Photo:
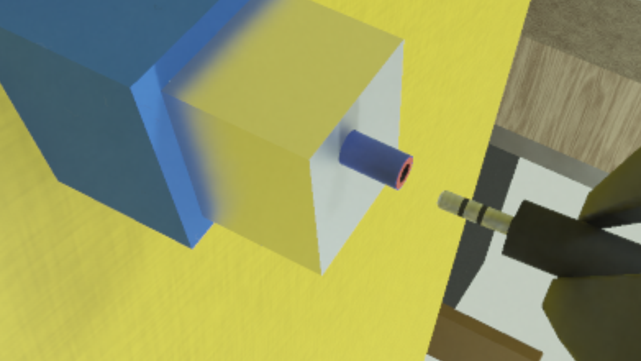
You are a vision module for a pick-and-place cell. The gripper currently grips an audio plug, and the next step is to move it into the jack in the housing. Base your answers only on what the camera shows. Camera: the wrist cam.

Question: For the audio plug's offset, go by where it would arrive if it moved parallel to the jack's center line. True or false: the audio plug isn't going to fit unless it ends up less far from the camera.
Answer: False
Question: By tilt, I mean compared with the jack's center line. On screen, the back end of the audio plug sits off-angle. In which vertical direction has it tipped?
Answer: Up
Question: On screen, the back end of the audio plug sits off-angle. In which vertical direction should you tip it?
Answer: Down
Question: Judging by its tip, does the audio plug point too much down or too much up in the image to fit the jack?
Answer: down
